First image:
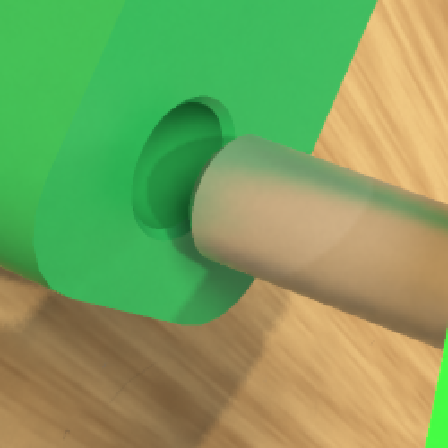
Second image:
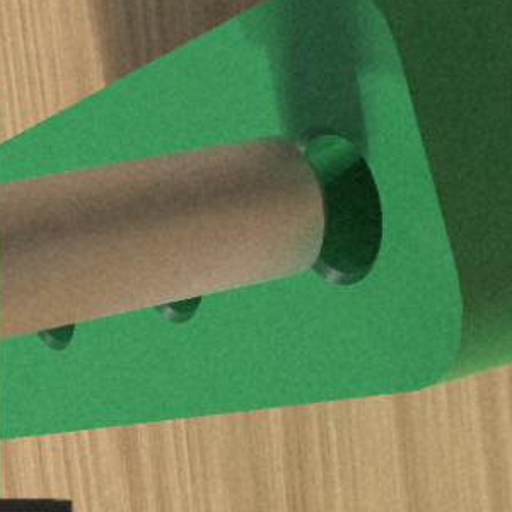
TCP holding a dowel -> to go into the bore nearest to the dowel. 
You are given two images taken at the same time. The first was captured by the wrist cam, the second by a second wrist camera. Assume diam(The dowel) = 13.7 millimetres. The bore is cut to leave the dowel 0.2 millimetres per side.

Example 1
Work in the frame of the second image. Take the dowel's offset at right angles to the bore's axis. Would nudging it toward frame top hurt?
Yes
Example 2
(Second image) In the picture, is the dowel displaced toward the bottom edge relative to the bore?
No
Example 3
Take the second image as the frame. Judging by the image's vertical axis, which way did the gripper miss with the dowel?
Up
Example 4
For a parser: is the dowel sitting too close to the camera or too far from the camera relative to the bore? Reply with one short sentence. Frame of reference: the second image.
It is too close to the camera.
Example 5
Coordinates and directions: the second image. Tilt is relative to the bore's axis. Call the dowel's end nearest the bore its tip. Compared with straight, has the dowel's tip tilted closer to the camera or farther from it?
Closer to the camera.
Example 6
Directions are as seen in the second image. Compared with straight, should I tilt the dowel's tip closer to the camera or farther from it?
Farther from the camera.
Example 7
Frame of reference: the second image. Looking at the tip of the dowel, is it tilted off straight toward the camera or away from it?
Toward
